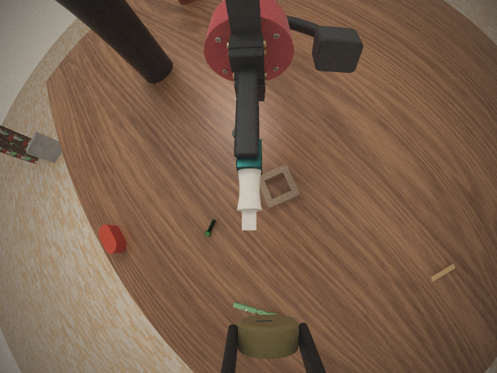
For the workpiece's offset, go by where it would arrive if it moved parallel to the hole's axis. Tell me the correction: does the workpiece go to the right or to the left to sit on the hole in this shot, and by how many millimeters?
To the right, 7.7 millimeters
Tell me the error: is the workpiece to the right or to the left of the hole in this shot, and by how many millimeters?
To the left, 7.7 millimeters
